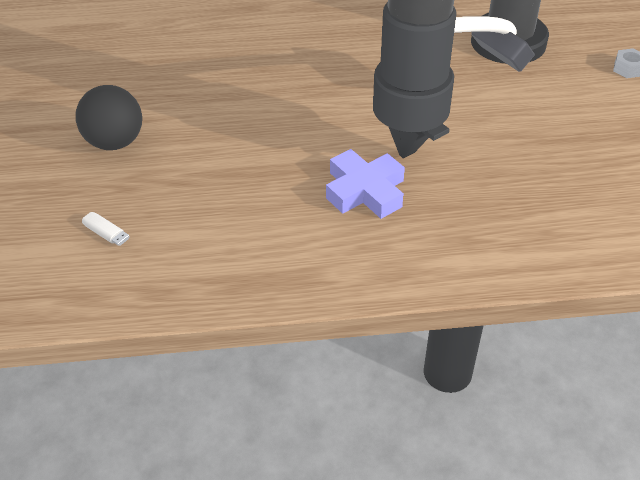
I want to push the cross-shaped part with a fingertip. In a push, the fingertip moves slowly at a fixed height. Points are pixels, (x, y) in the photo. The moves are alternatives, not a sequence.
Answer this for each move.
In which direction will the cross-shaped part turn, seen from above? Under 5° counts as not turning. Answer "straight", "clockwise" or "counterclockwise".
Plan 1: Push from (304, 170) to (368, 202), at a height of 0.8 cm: counterclockwise
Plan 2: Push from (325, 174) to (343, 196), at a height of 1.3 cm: counterclockwise
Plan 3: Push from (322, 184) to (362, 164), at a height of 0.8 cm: clockwise
